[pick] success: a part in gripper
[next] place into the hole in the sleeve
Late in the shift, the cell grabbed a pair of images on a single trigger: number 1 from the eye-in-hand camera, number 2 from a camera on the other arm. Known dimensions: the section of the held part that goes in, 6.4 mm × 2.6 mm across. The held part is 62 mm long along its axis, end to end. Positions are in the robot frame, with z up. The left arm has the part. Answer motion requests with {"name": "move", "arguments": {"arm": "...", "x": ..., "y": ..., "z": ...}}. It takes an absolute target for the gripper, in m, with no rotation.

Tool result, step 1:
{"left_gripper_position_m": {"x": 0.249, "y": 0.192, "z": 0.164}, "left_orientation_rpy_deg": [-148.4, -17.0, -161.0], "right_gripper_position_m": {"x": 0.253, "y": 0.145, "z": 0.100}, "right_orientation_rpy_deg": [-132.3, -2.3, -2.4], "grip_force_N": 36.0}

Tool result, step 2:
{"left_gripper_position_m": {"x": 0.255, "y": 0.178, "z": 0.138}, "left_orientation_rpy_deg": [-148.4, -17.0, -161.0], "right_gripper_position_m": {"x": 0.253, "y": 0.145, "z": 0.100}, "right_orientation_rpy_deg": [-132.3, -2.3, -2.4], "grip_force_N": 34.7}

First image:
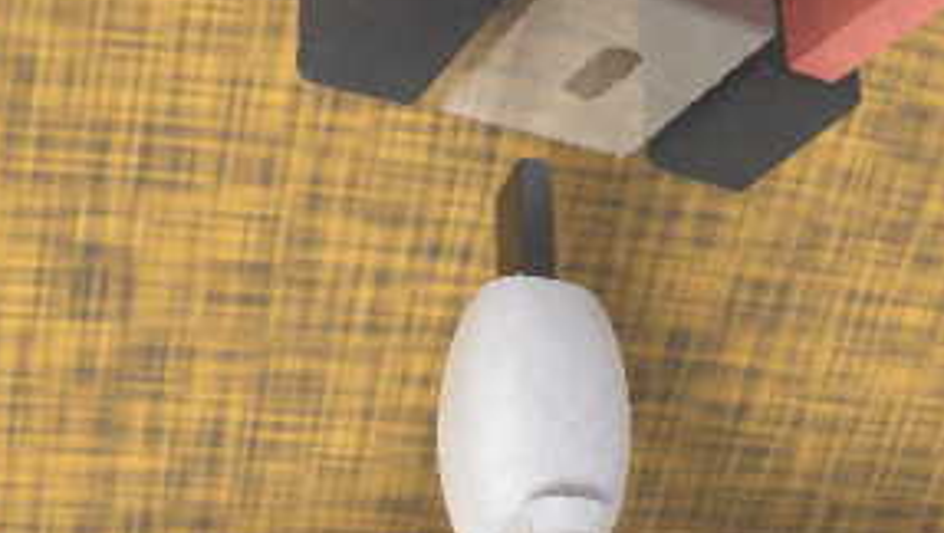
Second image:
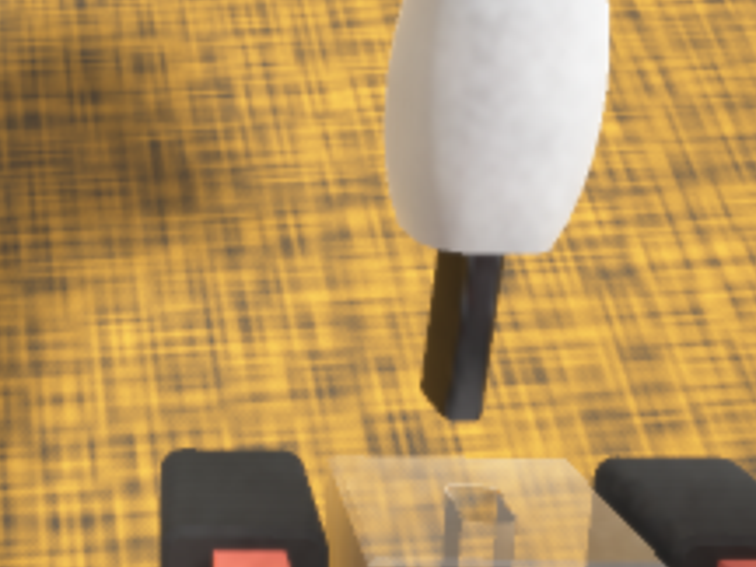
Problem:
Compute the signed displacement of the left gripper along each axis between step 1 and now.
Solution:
{"x": 0.006, "y": -0.014, "z": -0.026}
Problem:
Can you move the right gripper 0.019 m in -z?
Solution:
{"name": "move", "arguments": {"arm": "right", "x": 0.253, "y": 0.145, "z": 0.081}}
